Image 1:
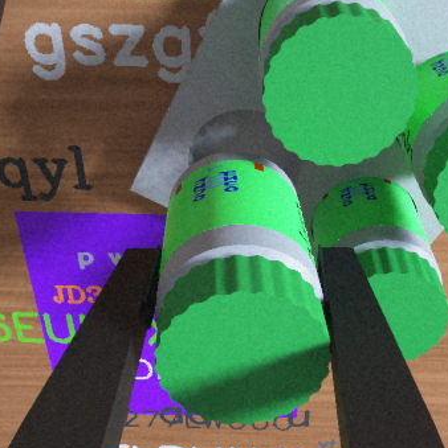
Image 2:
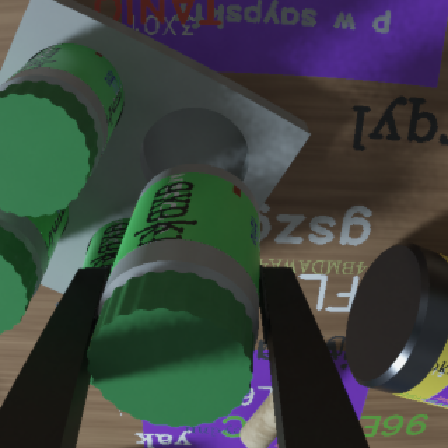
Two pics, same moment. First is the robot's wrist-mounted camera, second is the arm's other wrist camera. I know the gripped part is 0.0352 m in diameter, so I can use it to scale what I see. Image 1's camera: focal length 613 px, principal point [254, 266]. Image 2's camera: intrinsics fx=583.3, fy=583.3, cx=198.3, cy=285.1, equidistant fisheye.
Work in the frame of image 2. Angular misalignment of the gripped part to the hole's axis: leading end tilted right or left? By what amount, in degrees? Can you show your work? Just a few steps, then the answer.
Leading end at [198, 216]
50 mm back along its center line: [176, 333]
If it were straight, that would be at [194, 329]
The difference has a component of 17.8 px left
At about 4.7 px/mm, that's 17.8 / 4.7 = 3.8 mm
Its rear end leans asin(3.8 / 50) = 4° that way, so its leading end points right
=> right, 4°
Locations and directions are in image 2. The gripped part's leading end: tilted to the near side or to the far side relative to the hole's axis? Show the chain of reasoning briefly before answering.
If it were straight, the gripped part would be seen about 28° from end-on
It's seen about 30° from end-on
Its rear end leans 30 - 28 = 2° to the far side, so its leading end points to the near side
=> near side
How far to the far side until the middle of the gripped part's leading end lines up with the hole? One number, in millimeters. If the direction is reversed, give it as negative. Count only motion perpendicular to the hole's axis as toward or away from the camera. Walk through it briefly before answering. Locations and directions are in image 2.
Image 2: leading end at [198, 216], hole at [194, 159]
Image 1: leading end at [233, 208], hole at [244, 163]
Let g be the gap along the axis, d the offset away from image 2's camera, and s the offset to the right in image 2
s ≈ 2.1 mm
In image 2 it looks 16.2 mm out along the axis: 0.38 g + 0.92 d - 0.01 s = 16.2
In image 1 it looks 12.3 mm out along the axis: 0.43 g - 0.9 d + 0.02 s = 12.3
Solving: g = 35.1 mm, d = 3.1 mm
=> -3.1
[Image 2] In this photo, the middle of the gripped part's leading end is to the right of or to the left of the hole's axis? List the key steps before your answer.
Leading end at [198, 216], hole at [194, 159]
Gap along the axis ≈ 34.9 mm
Pushed straight in, it lands at [200, 168]
Its miss has a component of 6.3 px right
Scale that way ≈ 2.99 px/mm
Offset = 6.3 / 2.99 = 2.1 mm
=> right
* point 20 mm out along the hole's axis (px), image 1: [242, 193]
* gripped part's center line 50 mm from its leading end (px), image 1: [241, 323]
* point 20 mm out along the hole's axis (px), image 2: [192, 184]
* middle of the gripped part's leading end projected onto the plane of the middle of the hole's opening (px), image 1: [238, 154]
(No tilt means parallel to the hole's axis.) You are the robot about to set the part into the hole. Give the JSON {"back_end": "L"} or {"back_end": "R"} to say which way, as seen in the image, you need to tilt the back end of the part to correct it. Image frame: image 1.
{"back_end": "L"}
